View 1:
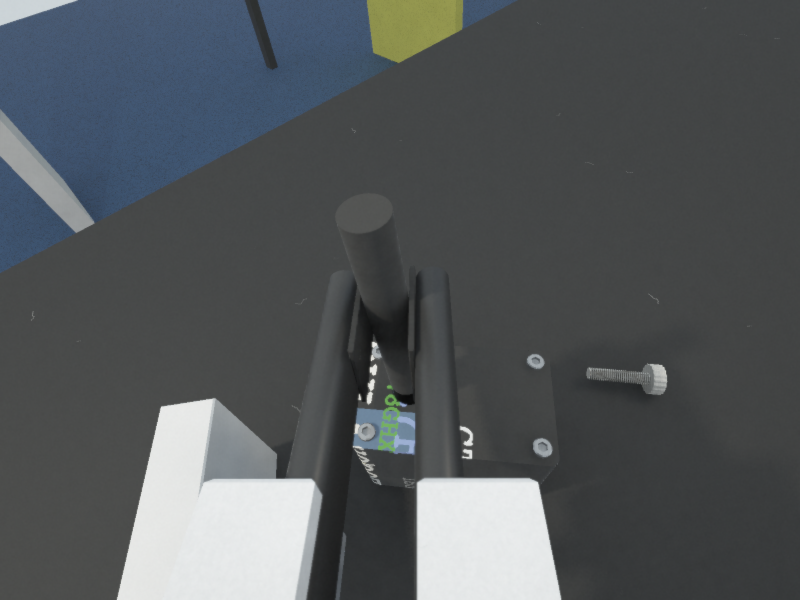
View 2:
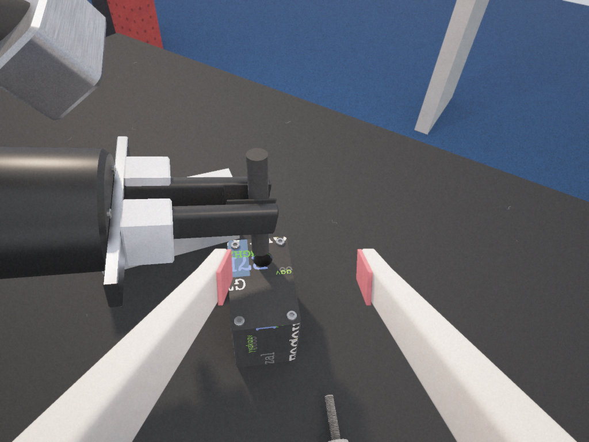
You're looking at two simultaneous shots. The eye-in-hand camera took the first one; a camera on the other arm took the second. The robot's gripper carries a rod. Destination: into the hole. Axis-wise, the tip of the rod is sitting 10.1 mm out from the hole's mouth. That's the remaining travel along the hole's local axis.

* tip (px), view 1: [406, 379]
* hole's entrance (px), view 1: [410, 387]
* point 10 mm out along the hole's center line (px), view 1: [408, 375]
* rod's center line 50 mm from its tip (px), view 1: [384, 294]
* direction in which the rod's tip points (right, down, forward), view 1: [0.12, 0.58, 0.81]
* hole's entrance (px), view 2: [262, 258]
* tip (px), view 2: [260, 249]
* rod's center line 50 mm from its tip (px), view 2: [258, 193]
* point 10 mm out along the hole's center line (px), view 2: [262, 249]
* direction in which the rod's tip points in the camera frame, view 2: [-0.04, 0.71, 0.70]
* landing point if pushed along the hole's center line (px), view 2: [260, 258]
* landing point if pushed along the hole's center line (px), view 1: [408, 390]

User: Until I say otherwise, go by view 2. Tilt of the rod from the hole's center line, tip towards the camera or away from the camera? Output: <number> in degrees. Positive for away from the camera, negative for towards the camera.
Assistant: -2.2

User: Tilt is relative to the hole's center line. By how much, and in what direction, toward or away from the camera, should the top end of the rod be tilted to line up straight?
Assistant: 2.2° toward the camera

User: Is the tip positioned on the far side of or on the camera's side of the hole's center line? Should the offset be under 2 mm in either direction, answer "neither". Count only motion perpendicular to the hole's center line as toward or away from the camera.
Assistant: neither

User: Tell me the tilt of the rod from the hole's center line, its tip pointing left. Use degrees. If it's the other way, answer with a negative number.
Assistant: -0.8

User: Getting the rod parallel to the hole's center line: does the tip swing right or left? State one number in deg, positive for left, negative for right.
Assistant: 0.8

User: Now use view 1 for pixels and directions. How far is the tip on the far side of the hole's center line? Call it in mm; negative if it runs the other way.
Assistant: -1.2

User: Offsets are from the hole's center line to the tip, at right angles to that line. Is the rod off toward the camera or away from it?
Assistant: toward

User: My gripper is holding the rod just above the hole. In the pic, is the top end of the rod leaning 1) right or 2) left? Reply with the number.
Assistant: 2
